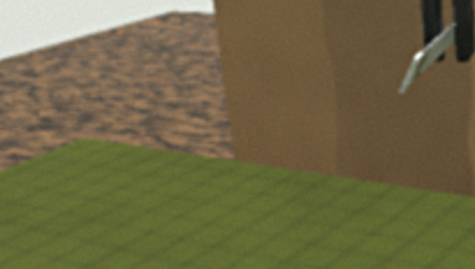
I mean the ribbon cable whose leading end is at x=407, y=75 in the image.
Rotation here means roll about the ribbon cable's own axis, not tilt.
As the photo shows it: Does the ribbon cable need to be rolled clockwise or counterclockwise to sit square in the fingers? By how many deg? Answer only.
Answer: Counterclockwise, 27.8°
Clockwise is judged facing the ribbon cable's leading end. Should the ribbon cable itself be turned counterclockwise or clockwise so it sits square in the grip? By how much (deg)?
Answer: Counterclockwise, 27.8°
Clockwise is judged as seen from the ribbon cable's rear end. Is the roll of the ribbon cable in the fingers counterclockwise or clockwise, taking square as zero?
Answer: Counterclockwise
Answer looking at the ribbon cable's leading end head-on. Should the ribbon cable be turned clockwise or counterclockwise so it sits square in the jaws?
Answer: Counterclockwise
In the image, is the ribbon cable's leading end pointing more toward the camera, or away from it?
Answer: Toward
